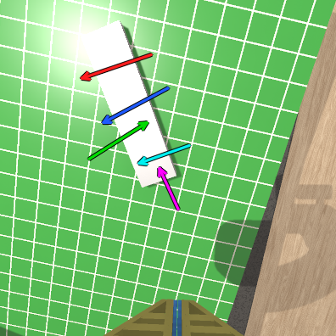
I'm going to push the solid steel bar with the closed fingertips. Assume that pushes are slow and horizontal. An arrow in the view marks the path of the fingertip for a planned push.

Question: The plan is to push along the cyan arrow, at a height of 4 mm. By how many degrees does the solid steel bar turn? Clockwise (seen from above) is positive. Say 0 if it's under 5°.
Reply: 29
